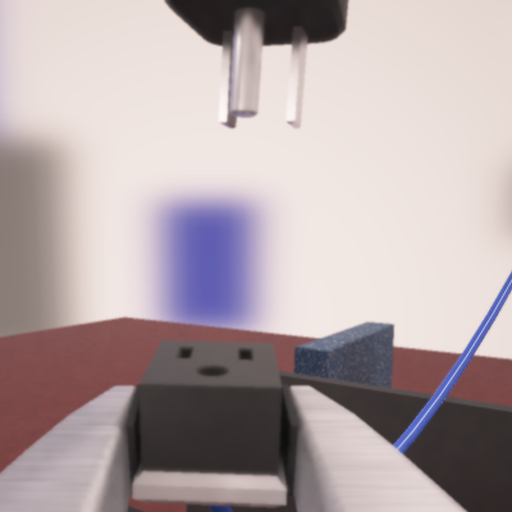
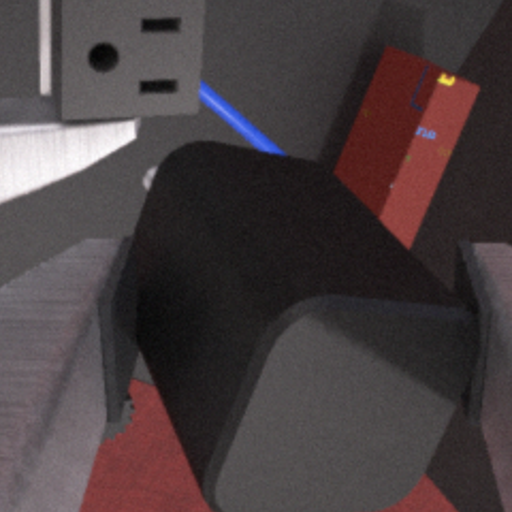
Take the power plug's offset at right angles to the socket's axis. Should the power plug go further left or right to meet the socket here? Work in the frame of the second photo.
right

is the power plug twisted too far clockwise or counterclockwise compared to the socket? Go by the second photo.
clockwise

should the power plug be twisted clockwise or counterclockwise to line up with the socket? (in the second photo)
counterclockwise

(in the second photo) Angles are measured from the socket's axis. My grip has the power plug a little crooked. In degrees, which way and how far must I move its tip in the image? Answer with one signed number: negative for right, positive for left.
-2°

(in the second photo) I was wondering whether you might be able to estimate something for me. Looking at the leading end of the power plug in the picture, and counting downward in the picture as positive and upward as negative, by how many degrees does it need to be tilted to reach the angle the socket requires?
+3°

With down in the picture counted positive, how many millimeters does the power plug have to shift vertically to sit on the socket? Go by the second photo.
-6.5 mm

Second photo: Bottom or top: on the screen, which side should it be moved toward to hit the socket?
top

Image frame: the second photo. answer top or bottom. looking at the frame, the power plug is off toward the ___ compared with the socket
bottom
